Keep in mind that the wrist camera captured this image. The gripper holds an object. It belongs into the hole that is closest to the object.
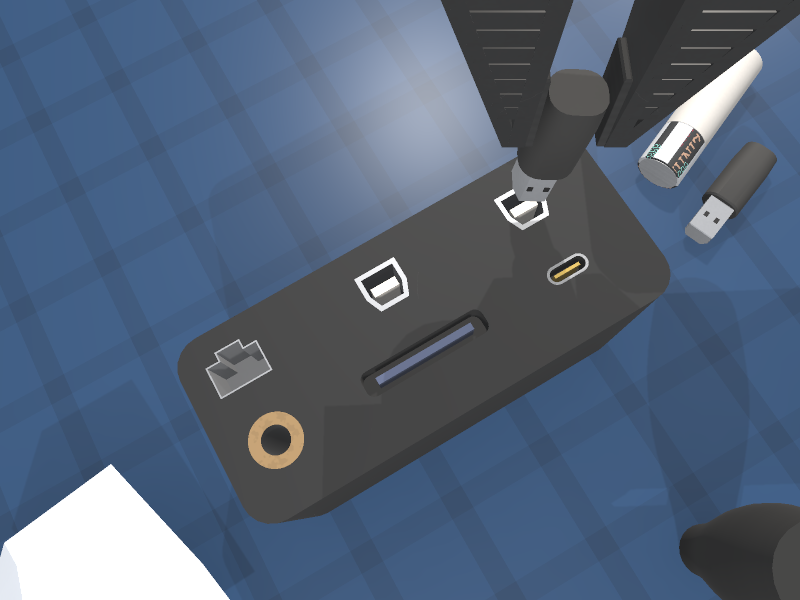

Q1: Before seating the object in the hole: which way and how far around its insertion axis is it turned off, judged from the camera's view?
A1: clockwise 30°
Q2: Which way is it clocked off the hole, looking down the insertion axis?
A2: Clockwise
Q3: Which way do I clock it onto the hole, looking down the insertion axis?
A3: Counterclockwise
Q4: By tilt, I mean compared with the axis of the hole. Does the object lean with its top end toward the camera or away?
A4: away
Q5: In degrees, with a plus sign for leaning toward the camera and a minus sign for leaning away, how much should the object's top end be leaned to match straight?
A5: +6°
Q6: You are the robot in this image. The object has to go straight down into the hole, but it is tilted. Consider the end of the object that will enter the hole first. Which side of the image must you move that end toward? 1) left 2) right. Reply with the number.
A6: 2
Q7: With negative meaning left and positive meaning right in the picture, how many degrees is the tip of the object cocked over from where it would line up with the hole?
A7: -5°
